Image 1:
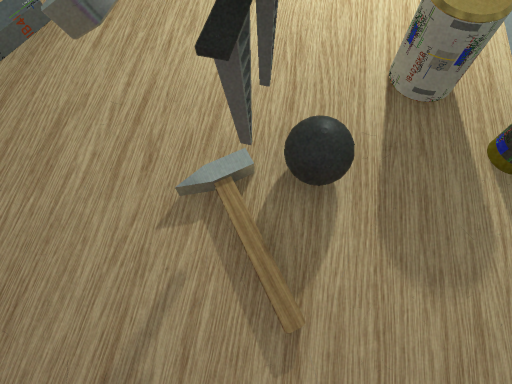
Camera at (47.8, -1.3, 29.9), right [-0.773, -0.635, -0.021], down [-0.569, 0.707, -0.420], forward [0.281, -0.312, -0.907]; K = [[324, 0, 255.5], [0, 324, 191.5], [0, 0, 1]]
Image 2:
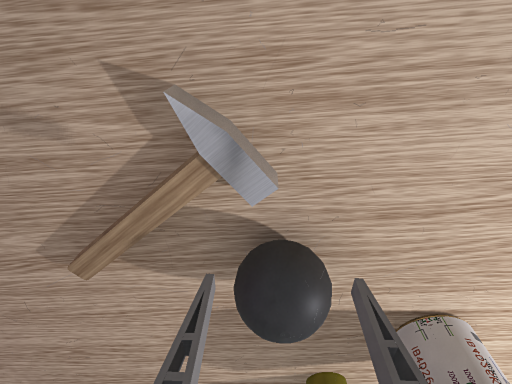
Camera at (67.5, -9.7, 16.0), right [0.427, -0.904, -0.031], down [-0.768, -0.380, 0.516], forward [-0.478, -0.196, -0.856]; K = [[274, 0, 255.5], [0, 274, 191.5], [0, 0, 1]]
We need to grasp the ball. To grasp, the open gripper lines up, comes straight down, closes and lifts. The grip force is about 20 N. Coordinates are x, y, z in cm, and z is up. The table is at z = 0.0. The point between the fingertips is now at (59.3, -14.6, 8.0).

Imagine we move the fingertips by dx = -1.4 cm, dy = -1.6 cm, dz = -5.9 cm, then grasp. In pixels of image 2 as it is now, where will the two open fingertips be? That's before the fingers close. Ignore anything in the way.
(245, 230) and (336, 232)

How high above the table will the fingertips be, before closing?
2.1 cm

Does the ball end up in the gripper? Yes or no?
No
